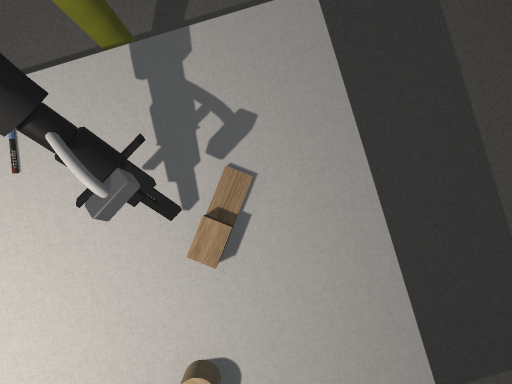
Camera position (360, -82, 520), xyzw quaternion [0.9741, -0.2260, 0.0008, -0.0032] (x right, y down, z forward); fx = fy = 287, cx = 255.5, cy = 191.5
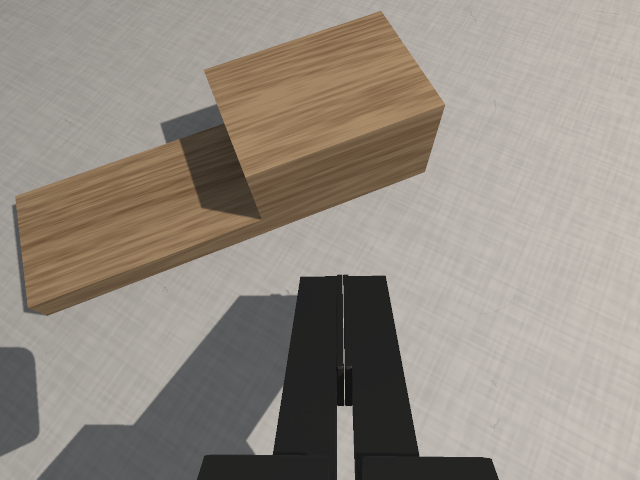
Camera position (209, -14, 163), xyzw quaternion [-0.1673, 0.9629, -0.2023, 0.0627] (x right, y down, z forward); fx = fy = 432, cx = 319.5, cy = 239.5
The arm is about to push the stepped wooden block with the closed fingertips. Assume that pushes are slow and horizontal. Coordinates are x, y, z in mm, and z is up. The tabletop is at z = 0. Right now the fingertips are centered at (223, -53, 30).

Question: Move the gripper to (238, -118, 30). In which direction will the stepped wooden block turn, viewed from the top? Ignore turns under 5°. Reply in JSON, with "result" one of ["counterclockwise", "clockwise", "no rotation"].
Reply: {"result": "counterclockwise"}

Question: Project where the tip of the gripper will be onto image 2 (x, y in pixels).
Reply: (361, 124)

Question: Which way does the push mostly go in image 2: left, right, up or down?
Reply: up

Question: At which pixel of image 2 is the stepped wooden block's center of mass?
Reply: (275, 147)

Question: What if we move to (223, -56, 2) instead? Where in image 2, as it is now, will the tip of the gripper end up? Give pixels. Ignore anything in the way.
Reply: (345, 307)

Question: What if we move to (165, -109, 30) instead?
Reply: (555, 198)

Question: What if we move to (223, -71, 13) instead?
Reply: (359, 260)

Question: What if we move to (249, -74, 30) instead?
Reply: (292, 214)

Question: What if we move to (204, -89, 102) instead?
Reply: (495, 42)

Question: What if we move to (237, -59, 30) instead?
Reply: (308, 261)
